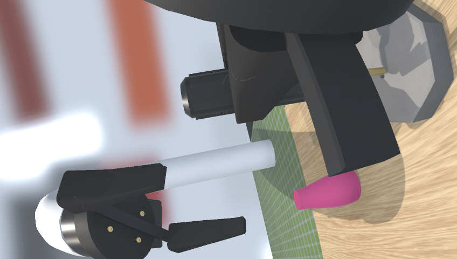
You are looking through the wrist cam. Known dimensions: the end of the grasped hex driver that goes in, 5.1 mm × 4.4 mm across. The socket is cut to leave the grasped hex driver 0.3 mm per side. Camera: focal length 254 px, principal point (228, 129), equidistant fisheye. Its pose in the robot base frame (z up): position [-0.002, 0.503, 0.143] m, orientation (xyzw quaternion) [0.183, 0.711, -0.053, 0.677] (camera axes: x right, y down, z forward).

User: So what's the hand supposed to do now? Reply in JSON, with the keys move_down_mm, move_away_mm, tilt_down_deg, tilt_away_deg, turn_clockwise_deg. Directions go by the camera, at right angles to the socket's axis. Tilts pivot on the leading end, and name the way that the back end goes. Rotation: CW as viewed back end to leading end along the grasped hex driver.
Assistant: {"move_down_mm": 2.4, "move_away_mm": 5.4, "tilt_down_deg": 0, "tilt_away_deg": 0, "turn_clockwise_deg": 1}

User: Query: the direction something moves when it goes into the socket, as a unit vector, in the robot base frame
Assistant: [0.00, 0.00, -1.00]

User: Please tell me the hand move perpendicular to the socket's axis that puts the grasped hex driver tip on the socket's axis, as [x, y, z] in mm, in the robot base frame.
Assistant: [5.9, -0.3, 0.0]

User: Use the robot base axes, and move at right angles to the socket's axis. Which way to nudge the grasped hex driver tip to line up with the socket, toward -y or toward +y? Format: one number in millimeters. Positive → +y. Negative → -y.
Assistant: -0.3

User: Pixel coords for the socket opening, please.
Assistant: (381, 74)

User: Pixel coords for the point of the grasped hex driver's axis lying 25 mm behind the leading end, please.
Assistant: (354, 73)

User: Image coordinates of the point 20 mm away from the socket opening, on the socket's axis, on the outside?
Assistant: (359, 77)

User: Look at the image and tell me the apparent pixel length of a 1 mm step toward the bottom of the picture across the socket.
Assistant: 1.5

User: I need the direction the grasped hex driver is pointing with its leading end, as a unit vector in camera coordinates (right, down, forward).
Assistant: [0.98, -0.17, 0.08]

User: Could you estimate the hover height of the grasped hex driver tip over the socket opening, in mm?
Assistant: 2.2

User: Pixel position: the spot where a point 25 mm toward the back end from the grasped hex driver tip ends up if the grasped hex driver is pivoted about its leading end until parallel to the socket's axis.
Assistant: (354, 73)

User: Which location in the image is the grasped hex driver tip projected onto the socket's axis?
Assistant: (379, 74)

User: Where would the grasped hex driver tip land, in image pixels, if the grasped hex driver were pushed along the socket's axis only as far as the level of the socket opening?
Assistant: (386, 70)
